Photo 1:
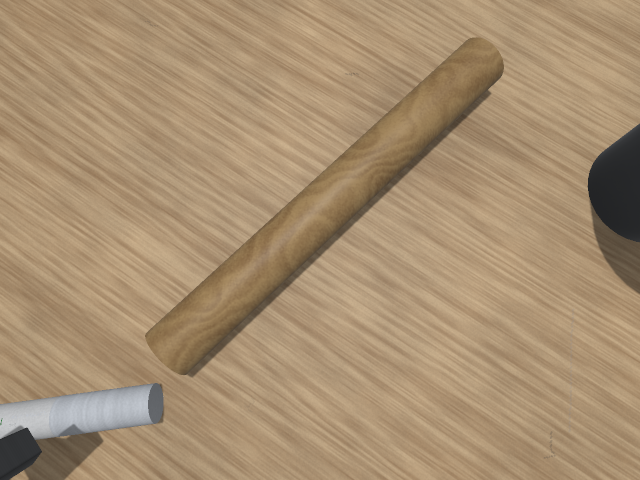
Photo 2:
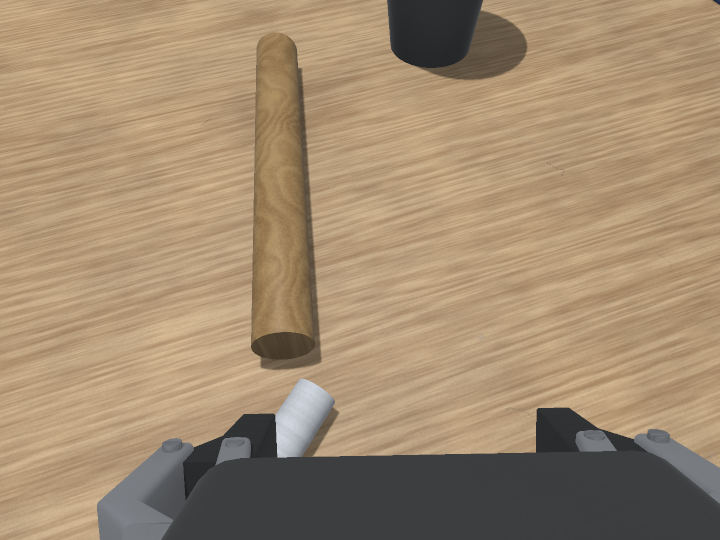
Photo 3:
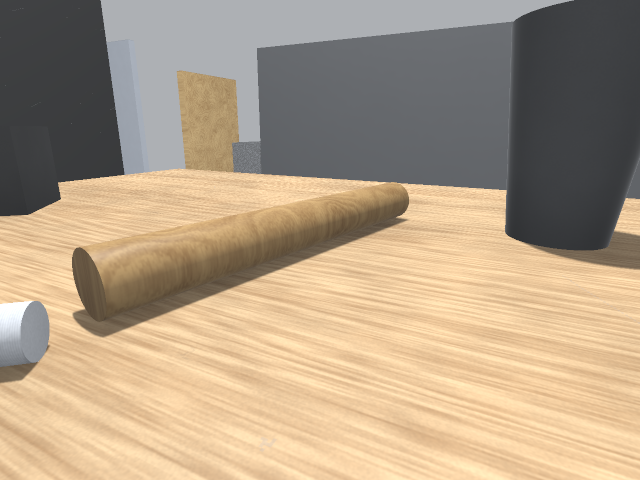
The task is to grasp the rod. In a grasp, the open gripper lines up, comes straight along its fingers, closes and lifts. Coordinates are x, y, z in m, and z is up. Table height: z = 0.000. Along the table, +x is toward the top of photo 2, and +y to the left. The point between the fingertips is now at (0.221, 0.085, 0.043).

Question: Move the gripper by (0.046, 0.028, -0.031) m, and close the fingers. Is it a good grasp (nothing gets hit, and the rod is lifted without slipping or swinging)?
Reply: Yes

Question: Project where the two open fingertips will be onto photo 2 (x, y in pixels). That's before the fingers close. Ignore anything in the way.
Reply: (231, 343) and (420, 338)

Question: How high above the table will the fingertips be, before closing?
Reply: 0.011 m
